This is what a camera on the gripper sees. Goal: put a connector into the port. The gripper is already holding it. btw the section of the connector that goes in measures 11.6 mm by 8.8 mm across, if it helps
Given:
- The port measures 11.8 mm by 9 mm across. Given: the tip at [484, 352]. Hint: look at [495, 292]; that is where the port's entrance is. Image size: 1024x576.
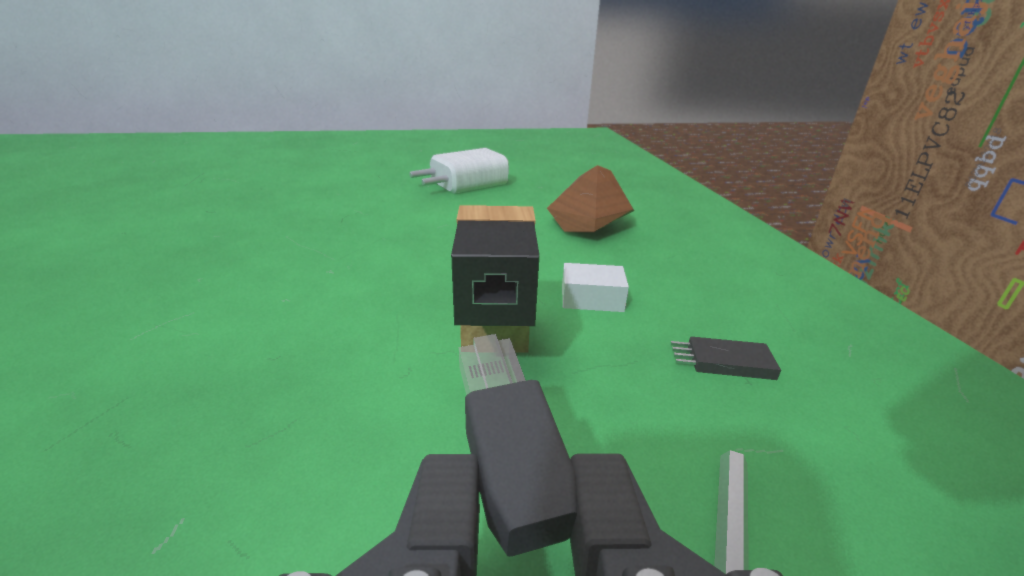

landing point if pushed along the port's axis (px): [487, 291]
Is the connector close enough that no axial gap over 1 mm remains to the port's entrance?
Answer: no
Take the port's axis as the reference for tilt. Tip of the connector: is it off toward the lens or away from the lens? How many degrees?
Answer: Toward the lens, 10°
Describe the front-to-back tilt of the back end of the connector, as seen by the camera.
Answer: Leaning away from the camera
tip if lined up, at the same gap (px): [494, 353]
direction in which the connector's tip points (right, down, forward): [-0.27, -0.63, 0.73]
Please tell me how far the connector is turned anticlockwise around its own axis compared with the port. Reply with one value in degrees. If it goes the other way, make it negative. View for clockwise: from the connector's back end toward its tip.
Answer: 0
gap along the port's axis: 27.0 mm
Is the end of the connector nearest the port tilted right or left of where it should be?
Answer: left
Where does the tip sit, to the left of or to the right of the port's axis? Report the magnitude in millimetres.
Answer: left, 2.2 mm
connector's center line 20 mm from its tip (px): [507, 427]
